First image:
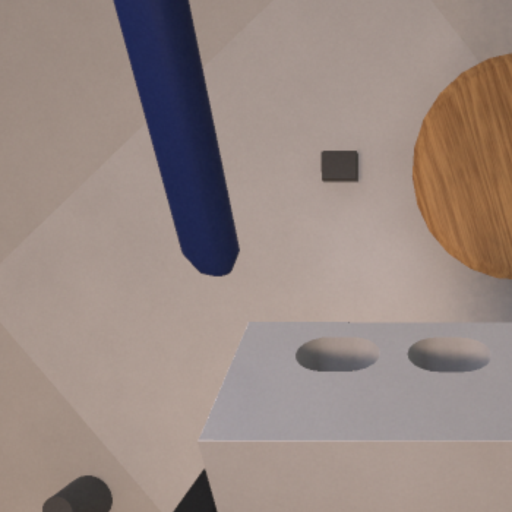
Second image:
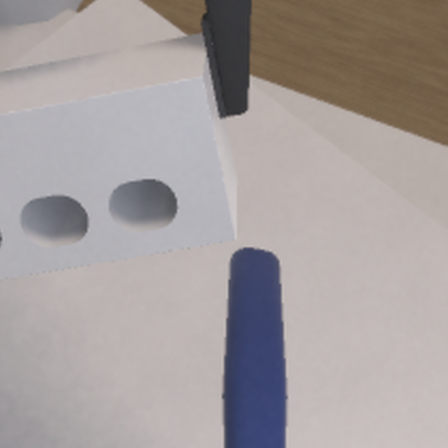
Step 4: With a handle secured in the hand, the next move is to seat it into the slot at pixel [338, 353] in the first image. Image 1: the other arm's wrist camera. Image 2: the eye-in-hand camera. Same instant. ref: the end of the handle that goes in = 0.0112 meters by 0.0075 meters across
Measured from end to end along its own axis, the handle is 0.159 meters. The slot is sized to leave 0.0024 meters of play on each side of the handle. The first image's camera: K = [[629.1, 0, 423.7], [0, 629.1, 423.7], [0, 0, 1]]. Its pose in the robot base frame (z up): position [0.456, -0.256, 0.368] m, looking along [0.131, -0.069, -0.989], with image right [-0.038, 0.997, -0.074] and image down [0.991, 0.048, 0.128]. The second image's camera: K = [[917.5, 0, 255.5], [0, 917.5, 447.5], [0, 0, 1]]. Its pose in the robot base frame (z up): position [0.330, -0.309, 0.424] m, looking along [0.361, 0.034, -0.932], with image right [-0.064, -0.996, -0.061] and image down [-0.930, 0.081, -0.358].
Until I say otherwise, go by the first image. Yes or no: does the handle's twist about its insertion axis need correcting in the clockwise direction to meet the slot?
No
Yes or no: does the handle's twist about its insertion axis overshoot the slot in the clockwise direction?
Yes
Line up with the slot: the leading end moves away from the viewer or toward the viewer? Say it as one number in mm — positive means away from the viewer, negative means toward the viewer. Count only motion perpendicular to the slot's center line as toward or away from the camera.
-17
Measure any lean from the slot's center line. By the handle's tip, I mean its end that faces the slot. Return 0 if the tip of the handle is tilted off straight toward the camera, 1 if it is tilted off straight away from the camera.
1
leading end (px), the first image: (215, 269)
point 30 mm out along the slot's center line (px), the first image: (323, 192)
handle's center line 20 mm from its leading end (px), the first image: (190, 163)
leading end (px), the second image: (254, 257)
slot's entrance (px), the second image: (143, 206)
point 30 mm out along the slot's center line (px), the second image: (130, 266)
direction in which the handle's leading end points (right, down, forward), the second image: [0.00, -0.56, 0.83]
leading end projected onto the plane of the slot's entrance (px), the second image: (254, 236)
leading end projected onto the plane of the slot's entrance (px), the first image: (226, 322)
